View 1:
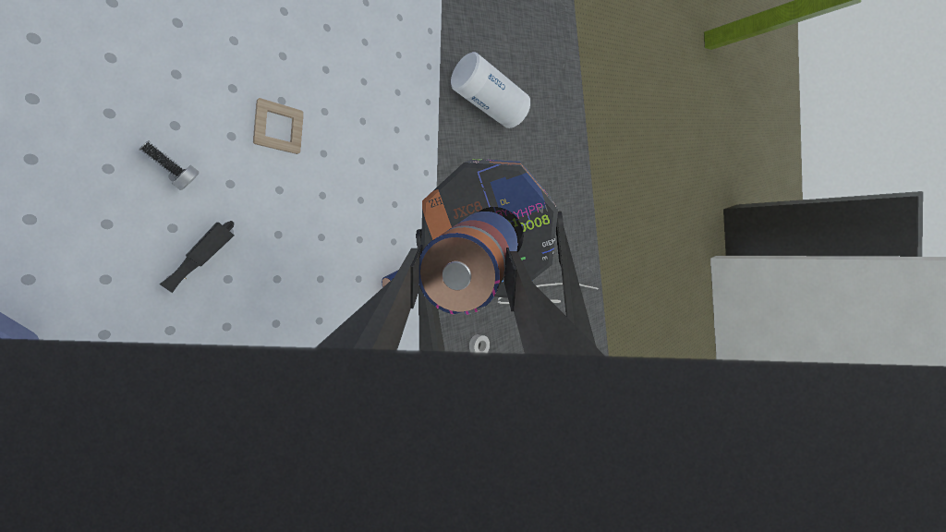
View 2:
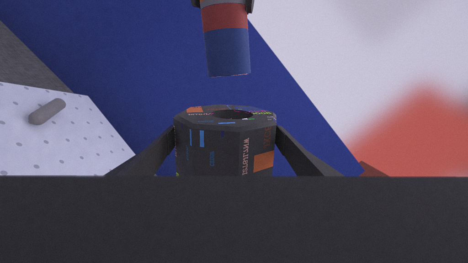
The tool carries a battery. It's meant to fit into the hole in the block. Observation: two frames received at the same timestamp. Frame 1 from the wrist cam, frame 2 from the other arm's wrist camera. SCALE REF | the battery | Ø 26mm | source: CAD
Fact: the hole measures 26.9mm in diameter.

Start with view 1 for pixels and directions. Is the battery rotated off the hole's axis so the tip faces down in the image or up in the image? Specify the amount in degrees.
down, 1°
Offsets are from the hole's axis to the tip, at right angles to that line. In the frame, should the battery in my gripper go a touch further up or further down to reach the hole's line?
down
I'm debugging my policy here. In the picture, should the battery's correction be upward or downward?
Downward
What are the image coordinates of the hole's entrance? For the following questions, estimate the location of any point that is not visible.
(494, 236)
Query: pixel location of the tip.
(486, 242)
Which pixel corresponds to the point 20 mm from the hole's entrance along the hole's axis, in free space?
(491, 245)
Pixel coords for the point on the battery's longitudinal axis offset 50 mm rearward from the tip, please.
(457, 275)
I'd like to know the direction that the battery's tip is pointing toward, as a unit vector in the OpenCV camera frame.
[0.21, -0.25, 0.95]
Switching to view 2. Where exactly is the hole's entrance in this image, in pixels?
(231, 113)
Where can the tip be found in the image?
(229, 75)
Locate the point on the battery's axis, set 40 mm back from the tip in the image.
(223, 2)
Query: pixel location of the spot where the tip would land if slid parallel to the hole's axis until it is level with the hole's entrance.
(228, 113)
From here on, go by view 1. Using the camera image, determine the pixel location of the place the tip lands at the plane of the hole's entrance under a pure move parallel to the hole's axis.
(489, 232)
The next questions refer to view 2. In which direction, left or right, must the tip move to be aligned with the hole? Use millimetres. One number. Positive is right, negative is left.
2.0
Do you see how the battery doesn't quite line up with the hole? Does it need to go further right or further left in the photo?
It needs to go further right.
